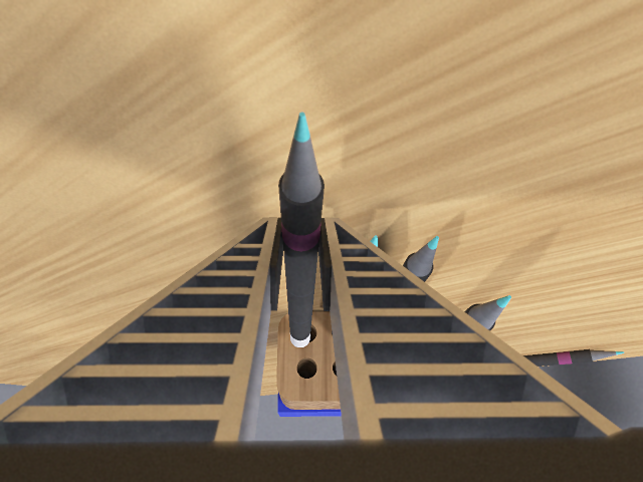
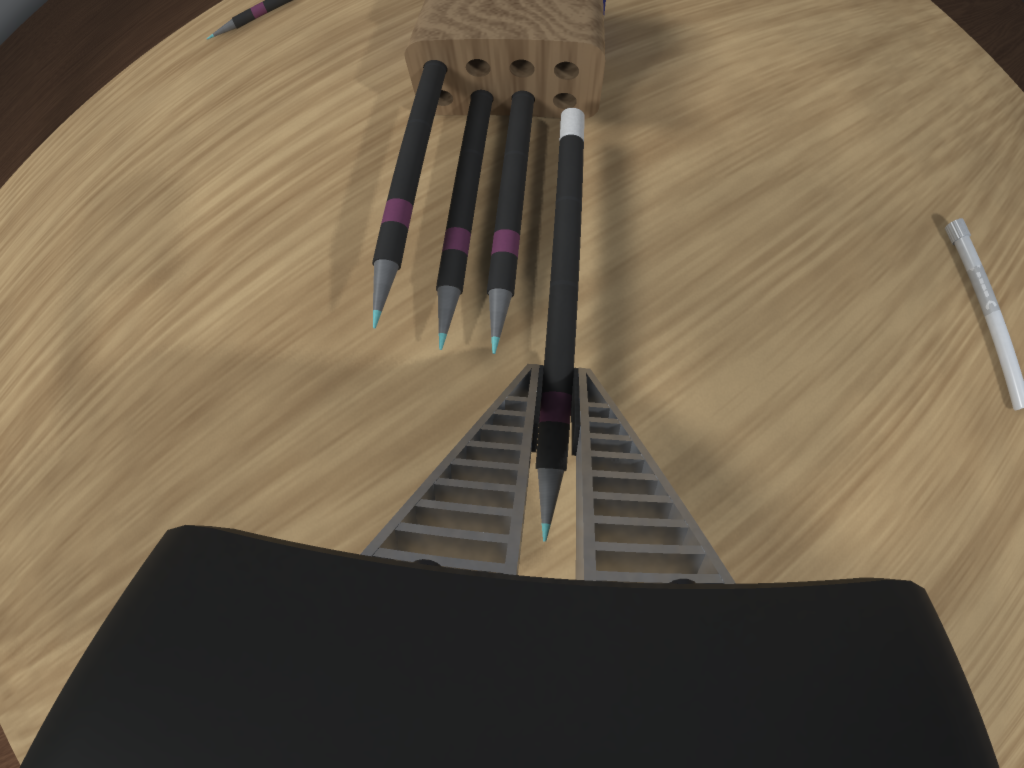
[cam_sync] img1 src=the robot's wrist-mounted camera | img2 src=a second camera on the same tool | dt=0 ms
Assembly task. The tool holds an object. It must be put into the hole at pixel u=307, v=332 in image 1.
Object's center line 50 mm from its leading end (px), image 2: [567, 221]
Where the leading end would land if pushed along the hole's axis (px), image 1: [300, 344]
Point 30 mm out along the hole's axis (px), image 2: [561, 155]
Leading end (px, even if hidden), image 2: [572, 114]
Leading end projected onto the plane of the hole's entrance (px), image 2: [573, 91]
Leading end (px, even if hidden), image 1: [300, 338]
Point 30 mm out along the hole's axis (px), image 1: [308, 316]
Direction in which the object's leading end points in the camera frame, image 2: [0.09, -0.97, 0.24]
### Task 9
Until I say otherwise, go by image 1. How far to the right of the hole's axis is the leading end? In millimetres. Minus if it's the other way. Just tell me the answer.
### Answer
-3.2
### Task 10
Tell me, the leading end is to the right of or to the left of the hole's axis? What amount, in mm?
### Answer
Left, 3.2 mm
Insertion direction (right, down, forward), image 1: [-0.04, 0.42, 0.91]
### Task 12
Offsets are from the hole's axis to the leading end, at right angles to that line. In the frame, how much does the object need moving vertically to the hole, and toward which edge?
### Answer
5.6 mm, toward the top edge
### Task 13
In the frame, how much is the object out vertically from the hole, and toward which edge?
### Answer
5.6 mm, toward the bottom edge
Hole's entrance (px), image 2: [564, 101]
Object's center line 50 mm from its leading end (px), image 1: [300, 306]
